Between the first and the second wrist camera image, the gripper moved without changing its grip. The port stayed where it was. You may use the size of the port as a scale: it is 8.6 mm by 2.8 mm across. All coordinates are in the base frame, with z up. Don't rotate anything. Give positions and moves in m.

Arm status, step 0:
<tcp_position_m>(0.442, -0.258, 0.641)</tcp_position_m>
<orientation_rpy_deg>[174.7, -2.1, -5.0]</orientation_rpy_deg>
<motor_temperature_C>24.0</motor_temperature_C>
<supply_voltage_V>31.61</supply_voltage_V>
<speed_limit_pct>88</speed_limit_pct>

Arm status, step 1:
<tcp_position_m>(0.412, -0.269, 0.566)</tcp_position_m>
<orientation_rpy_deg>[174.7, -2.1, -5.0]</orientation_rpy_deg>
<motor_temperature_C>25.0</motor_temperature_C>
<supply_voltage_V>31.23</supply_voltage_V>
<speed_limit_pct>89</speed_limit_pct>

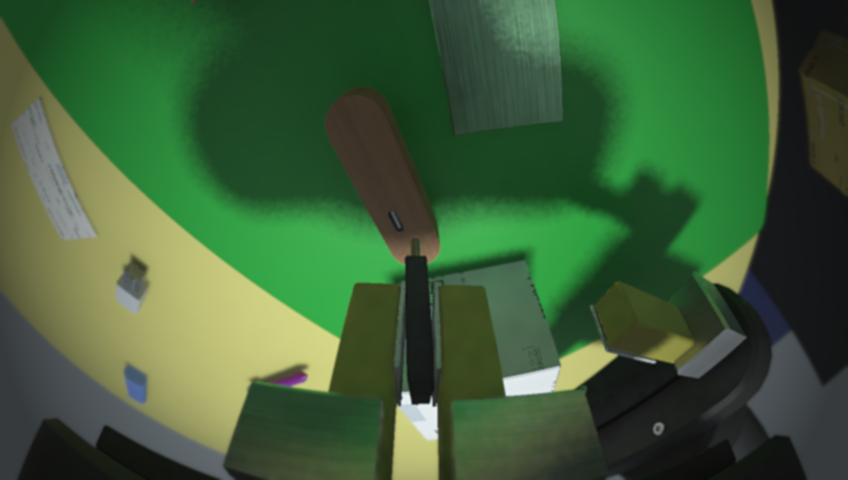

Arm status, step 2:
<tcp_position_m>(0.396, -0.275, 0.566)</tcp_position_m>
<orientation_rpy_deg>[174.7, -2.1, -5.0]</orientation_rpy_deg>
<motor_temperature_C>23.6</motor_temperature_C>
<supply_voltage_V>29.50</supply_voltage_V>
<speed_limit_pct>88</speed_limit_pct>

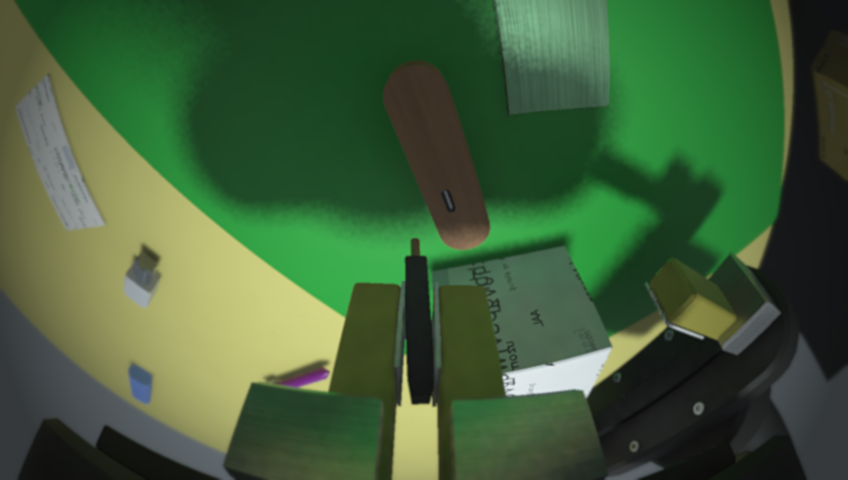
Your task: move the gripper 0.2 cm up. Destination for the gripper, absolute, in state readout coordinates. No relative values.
(0.396, -0.275, 0.568)
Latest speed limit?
88%
